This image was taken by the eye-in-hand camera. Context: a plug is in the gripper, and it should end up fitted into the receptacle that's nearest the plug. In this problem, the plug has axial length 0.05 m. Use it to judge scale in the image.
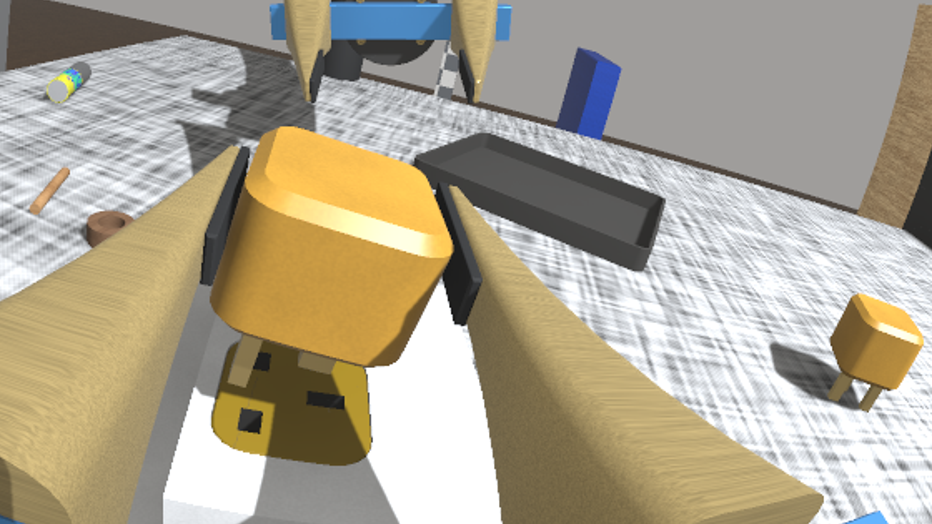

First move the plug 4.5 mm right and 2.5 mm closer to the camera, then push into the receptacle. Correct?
No. Tilt the plug's back end 8 degrees left, pivoting on its tip. Then make that move, and guide it straight in.
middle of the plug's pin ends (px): [283, 358]
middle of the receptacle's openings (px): [294, 395]
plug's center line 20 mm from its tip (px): [309, 292]
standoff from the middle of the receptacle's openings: 8.9 mm
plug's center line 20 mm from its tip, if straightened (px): [296, 289]
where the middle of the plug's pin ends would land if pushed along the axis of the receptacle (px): [277, 385]
